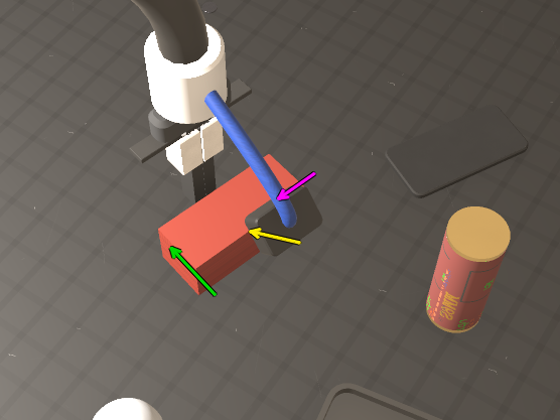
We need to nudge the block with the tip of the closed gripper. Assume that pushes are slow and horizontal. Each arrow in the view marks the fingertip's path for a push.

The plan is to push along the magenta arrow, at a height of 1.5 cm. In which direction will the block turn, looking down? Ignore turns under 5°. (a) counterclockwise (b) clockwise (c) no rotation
c
